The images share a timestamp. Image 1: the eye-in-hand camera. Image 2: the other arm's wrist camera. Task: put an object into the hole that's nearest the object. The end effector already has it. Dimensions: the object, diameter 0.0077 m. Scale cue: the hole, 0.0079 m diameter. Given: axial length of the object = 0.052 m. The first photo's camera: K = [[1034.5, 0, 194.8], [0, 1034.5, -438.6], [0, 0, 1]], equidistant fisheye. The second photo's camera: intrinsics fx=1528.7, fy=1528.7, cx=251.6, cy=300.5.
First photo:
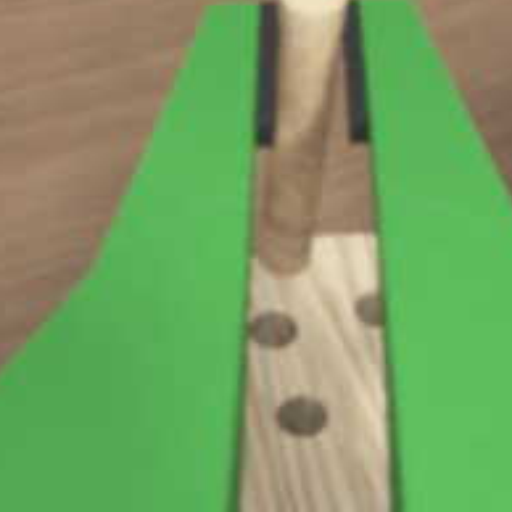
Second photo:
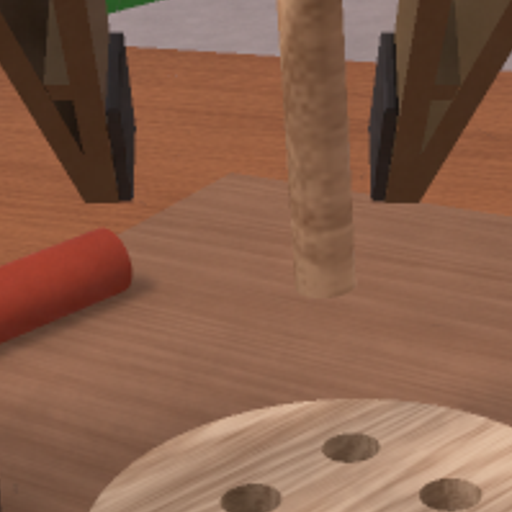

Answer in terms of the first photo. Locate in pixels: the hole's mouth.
[273, 329]
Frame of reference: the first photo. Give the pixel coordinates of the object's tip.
[283, 257]
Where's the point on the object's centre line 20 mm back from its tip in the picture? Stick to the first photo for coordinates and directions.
[294, 172]
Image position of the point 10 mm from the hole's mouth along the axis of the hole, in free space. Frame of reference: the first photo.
[277, 297]
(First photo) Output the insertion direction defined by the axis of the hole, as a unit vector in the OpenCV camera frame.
[-0.02, 0.97, 0.25]
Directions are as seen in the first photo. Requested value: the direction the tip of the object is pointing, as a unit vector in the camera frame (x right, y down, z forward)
[-0.02, 0.97, 0.25]
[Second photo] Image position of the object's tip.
[325, 285]
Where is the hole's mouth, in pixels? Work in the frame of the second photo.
[350, 447]
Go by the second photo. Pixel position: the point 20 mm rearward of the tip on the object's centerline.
[317, 135]
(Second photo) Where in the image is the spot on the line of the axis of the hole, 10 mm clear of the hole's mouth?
[347, 381]
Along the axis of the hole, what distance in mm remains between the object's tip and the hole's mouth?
24.2 mm
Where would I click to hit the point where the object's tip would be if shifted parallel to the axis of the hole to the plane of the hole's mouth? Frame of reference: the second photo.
[335, 452]
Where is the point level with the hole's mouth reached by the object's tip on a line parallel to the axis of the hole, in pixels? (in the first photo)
[272, 341]
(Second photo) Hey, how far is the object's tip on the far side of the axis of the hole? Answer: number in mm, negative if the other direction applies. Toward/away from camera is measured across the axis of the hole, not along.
-1.0
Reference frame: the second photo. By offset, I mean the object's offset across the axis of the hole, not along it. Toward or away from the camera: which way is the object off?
Toward the camera
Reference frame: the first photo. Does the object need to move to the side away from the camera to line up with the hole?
Yes
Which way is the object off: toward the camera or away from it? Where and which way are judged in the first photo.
Toward the camera, 2.4 mm.
